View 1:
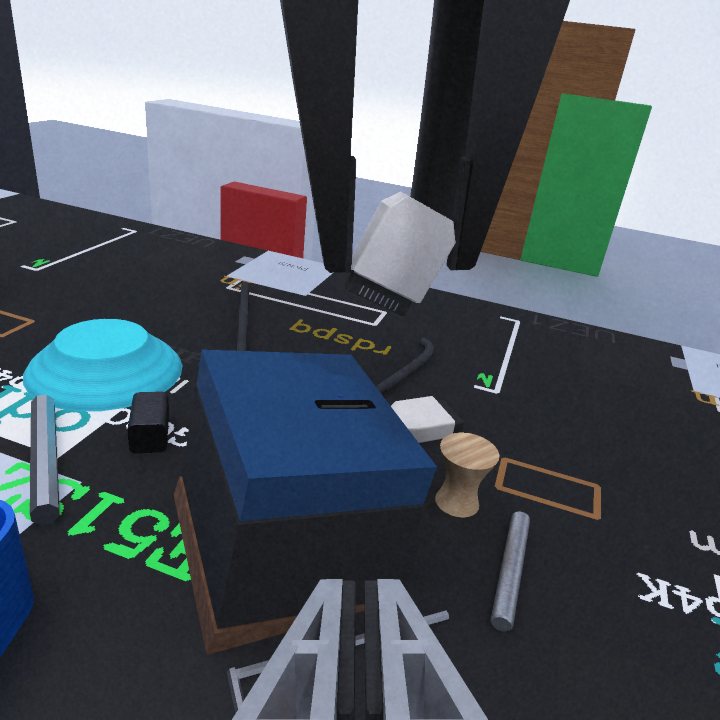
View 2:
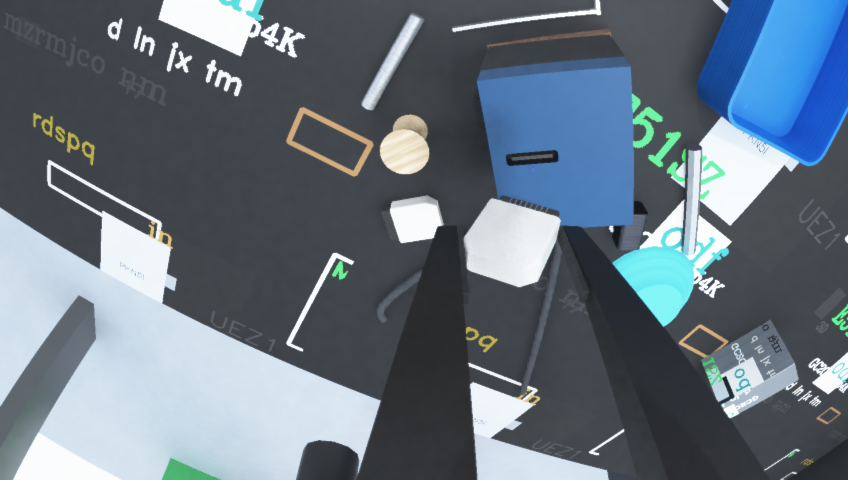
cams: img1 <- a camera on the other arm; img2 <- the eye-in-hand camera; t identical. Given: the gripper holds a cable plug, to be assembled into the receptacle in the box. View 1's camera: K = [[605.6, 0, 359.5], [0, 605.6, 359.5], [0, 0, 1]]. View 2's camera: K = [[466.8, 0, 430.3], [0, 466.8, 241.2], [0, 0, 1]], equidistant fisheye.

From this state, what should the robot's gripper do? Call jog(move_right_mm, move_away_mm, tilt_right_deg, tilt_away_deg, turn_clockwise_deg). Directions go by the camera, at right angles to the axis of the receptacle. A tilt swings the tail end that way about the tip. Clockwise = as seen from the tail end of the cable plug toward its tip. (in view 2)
jog(0.2, 0.1, 16, -3, -13)
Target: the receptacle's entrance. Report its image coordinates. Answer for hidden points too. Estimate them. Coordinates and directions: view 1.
(345, 404)
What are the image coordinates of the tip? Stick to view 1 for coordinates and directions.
(374, 301)
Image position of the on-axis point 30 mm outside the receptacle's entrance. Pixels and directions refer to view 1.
(363, 336)
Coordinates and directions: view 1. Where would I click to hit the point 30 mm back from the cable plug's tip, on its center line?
(415, 227)
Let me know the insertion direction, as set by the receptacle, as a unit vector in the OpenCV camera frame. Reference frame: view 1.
[-0.24, 0.87, 0.43]
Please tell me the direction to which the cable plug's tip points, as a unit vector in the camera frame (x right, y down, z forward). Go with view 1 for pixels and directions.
[-0.48, 0.84, 0.27]
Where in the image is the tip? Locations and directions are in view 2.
(529, 208)
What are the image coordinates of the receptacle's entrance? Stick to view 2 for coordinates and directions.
(532, 158)
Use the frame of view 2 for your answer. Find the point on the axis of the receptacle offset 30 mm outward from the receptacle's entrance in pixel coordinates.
(530, 189)
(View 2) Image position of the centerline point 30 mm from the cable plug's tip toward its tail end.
(502, 255)
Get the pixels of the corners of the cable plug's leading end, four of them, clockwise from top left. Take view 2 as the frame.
(500, 194), (560, 210), (558, 222), (500, 206)
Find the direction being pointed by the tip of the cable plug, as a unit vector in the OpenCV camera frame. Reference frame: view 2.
[0.46, -0.60, 0.65]
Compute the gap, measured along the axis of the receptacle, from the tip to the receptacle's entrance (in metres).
0.0446 m
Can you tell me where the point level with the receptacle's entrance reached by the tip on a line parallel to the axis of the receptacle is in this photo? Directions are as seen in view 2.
(531, 157)
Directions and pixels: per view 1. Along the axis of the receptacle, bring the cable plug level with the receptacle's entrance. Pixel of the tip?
(346, 404)
